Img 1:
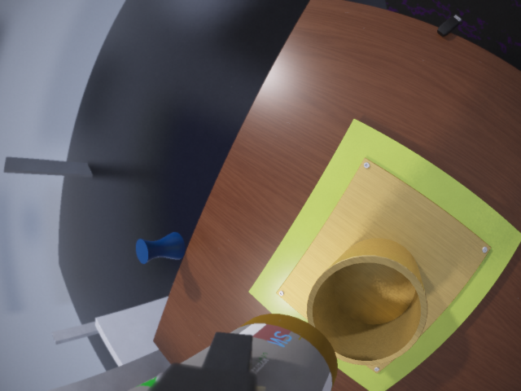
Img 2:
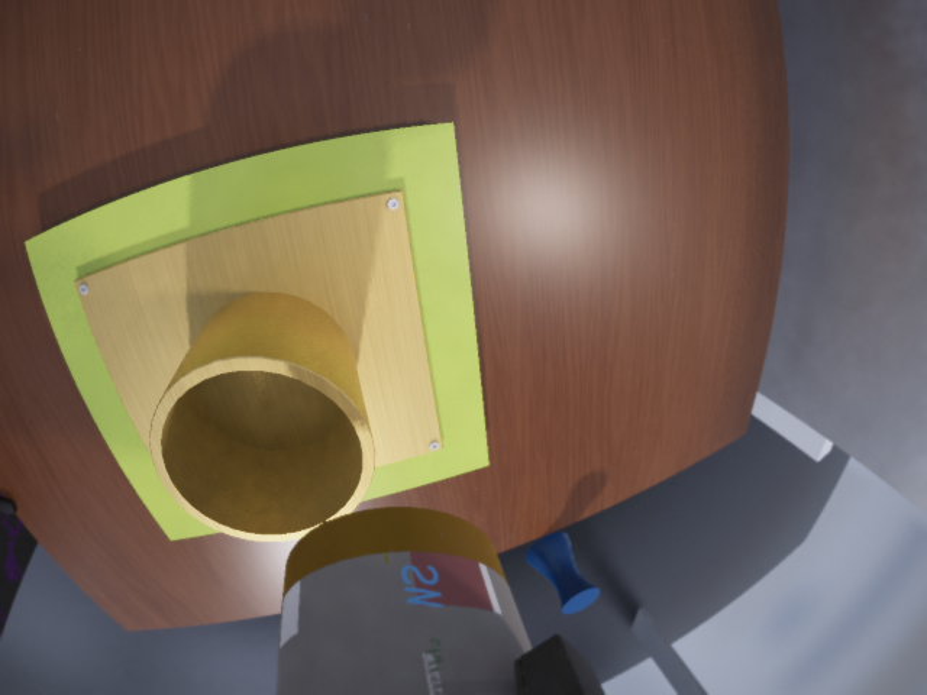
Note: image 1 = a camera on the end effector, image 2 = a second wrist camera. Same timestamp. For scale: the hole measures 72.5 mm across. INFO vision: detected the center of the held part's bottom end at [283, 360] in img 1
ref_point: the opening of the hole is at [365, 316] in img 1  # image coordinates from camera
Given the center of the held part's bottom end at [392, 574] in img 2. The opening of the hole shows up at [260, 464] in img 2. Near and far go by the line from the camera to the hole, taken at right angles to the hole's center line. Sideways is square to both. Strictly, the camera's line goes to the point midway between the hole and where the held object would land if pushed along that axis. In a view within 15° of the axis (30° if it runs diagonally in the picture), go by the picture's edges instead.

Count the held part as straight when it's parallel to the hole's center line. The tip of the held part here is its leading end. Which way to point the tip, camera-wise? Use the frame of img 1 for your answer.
Toward the camera.

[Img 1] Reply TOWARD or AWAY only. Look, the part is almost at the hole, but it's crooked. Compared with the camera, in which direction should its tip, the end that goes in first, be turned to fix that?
TOWARD

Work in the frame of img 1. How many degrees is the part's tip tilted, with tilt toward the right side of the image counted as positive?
-3.1°

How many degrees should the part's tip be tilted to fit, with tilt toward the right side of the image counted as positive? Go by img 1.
3.1°

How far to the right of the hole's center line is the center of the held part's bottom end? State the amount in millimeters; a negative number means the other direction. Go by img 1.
-28.6

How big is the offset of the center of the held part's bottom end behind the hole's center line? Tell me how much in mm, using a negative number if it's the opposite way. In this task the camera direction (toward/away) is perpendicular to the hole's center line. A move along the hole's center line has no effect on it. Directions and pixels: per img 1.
+29.2

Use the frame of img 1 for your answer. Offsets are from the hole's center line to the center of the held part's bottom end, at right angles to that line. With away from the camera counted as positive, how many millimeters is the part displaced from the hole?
29.2 mm
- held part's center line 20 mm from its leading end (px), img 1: [268, 379]
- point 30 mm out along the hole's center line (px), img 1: [356, 340]
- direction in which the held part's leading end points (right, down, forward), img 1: [0.45, 0.08, 0.89]
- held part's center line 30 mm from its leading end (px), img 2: [404, 662]
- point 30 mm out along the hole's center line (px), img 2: [255, 529]
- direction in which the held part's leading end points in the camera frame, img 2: [-0.21, -0.40, 0.89]
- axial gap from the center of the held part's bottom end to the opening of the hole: 40.9 mm
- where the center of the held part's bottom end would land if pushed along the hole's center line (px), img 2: [370, 486]
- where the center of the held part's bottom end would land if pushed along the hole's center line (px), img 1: [309, 329]
